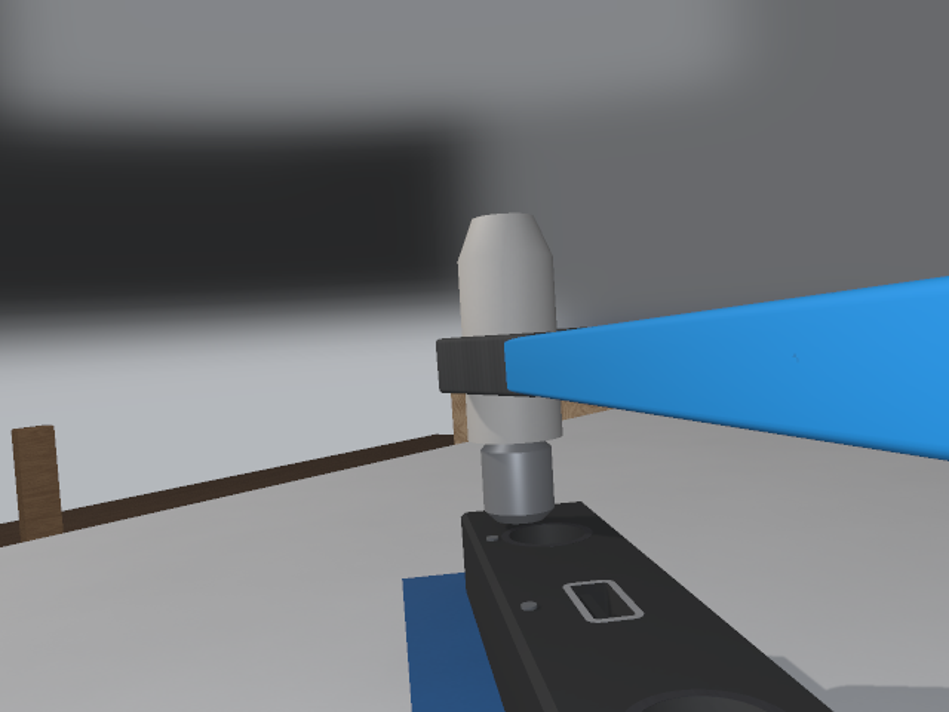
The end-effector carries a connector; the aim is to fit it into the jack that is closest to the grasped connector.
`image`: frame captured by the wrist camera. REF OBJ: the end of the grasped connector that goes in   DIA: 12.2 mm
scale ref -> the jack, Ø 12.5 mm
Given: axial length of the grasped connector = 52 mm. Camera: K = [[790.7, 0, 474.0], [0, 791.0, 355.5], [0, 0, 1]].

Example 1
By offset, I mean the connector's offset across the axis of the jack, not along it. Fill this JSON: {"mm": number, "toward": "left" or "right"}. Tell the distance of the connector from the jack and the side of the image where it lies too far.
{"mm": 4.3, "toward": "left"}
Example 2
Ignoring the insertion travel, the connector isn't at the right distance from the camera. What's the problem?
It's too far from the camera.
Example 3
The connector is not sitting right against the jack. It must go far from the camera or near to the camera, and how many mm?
Near to the camera, by 6.2 mm.
